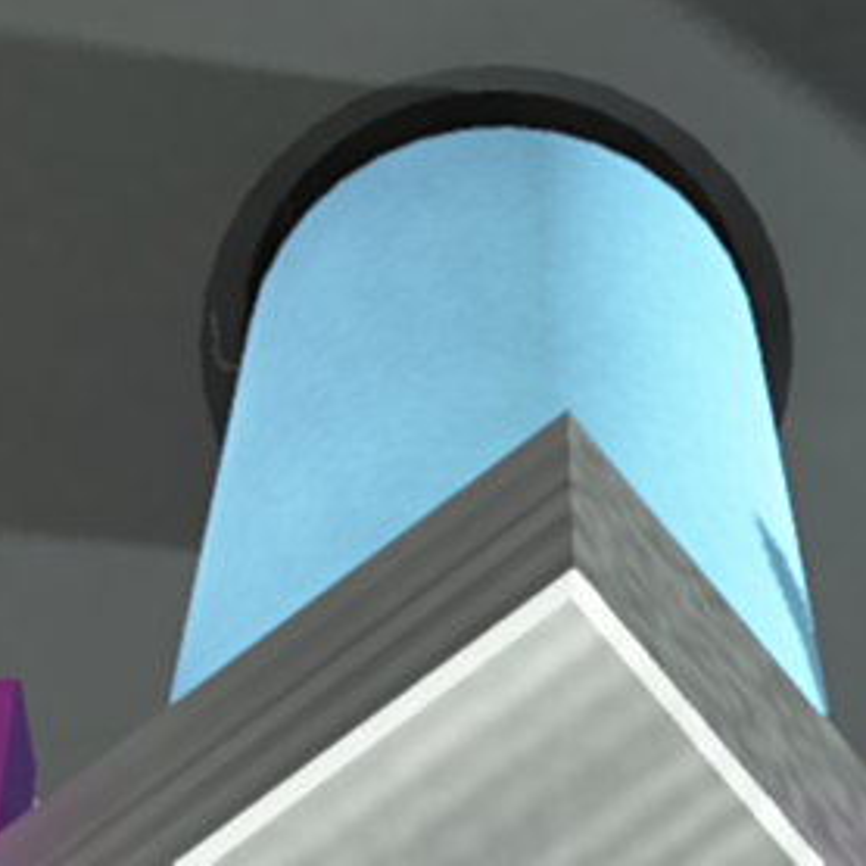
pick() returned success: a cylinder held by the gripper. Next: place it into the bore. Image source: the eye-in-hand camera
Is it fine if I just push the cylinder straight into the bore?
Yes. It's lined up and straight, so guide it straight in.
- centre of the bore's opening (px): (496, 351)
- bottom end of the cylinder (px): (502, 373)
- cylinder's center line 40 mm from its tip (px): (498, 759)
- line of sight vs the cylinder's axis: 23 degrees
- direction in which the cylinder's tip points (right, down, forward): [0.00, -0.17, 0.99]
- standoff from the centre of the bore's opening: 3.8 mm
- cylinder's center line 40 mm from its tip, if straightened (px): (496, 757)
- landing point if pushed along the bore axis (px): (502, 345)
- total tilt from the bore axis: 0 degrees
